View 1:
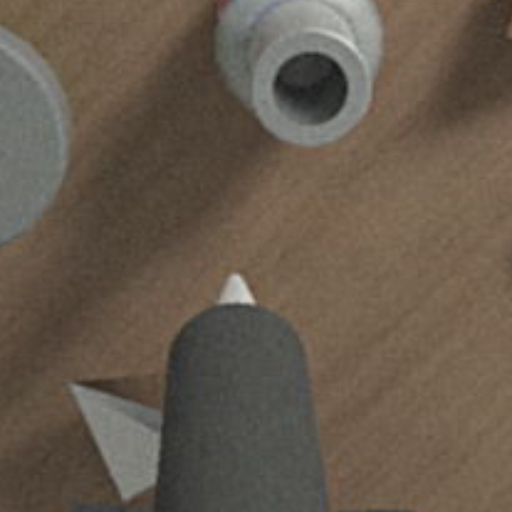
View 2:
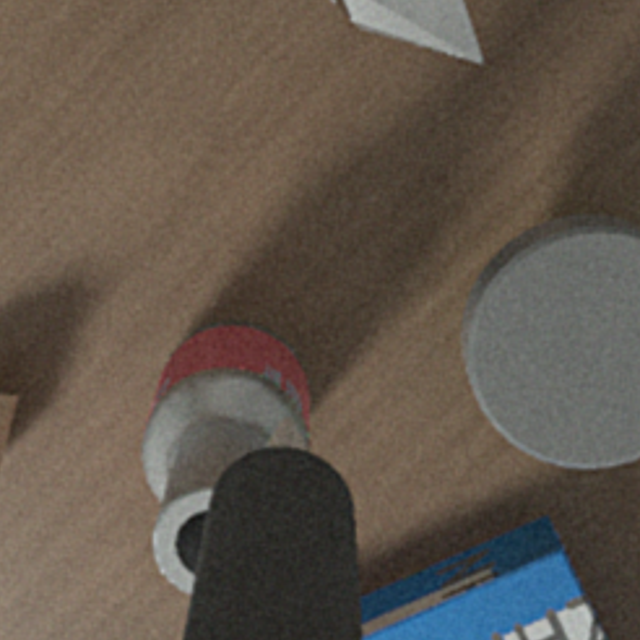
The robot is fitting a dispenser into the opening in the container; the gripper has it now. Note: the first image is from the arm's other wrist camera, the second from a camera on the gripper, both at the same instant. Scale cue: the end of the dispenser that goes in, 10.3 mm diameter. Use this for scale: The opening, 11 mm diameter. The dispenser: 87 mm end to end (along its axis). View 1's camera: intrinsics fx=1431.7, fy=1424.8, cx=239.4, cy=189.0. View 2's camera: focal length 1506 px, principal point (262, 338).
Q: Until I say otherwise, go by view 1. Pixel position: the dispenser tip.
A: (234, 281)
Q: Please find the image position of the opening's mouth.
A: (310, 89)
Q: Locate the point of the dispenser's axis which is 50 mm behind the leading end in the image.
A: (239, 437)
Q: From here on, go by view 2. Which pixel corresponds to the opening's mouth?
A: (212, 544)
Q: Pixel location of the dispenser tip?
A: (287, 425)
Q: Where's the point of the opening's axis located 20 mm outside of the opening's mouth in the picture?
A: (204, 605)
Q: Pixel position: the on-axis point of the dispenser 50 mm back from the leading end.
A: (276, 589)
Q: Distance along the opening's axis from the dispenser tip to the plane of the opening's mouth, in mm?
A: 16.2 mm
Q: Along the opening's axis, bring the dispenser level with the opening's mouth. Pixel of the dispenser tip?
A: (288, 388)
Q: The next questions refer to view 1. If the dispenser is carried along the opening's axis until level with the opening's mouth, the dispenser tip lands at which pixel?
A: (235, 246)
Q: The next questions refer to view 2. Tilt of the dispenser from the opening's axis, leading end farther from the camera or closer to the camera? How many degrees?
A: 0°
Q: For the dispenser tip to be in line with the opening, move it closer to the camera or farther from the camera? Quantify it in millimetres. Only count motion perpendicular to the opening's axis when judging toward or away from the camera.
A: Farther, 24.5 mm
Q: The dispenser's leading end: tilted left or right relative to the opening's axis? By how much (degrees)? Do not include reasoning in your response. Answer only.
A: Right, 1°
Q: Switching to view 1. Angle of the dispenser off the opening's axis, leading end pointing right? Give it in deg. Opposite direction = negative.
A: -1
